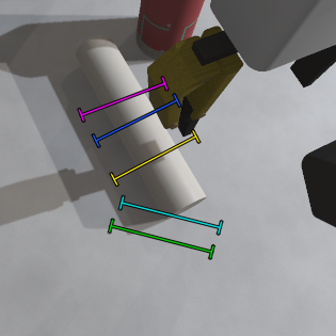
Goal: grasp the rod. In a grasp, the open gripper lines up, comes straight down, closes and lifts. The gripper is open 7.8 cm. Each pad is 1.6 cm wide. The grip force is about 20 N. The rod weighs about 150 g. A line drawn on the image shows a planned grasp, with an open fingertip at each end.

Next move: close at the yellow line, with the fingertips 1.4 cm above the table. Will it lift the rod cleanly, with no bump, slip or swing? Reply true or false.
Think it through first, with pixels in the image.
Open fingertips: (114, 179) and (195, 136)
Way in: clear.
The fingers overlap it by 2.2 cm from their tips.
Width at the pads: 3.6 cm
Once gripped, the pads press on it head-on.
Weight: about 150 g
Center of mass: (136, 121), 3.4 cm horizontally from the middle of where it's gripped
The pads can hold that.
Answer: true
